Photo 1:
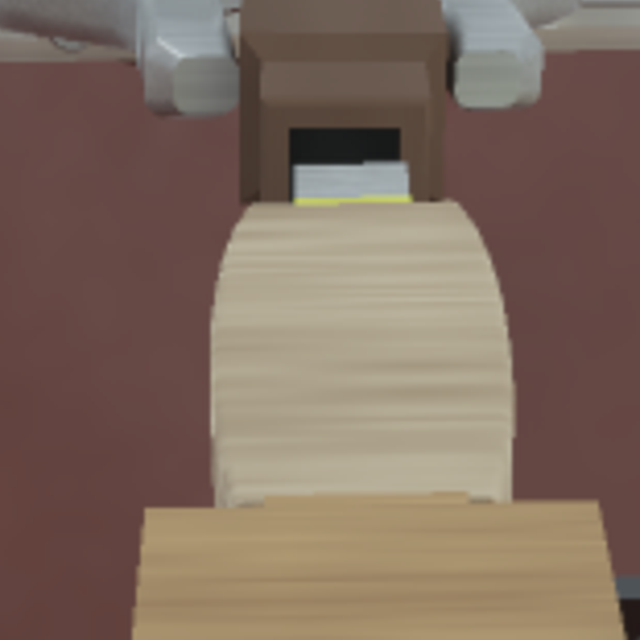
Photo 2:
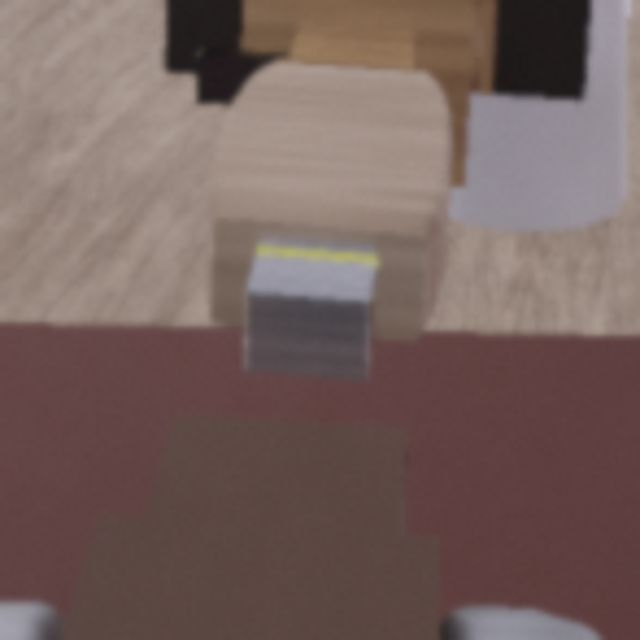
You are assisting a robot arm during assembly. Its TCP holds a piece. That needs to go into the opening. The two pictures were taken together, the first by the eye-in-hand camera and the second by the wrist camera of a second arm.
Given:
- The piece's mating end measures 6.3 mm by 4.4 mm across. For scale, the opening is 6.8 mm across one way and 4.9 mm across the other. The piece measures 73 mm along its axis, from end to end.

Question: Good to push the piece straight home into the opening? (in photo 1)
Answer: No. Swing the piece's back end 5° toward the viewer, pivoting on its tip. Shift the piece 1.7 mm away from the viewer. Then guide it straight in.
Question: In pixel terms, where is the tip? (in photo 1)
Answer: (351, 198)
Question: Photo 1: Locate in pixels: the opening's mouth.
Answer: (345, 166)
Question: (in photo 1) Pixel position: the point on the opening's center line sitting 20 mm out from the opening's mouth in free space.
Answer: (351, 271)
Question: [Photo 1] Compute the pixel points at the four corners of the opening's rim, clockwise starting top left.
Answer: (289, 127), (401, 128), (399, 205), (289, 204)
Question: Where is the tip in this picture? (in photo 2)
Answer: (306, 336)
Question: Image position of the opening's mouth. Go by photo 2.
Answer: (288, 501)
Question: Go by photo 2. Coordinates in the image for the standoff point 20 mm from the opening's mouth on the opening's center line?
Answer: (318, 293)
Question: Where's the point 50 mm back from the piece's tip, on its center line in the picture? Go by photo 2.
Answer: (355, 74)
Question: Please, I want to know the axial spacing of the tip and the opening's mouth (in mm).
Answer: 12.0 mm
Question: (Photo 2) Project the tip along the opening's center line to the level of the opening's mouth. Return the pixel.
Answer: (286, 467)
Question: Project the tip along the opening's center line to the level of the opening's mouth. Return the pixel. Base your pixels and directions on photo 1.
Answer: (347, 140)
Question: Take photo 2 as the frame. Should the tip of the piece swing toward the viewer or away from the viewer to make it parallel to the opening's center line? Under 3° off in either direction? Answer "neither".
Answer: away
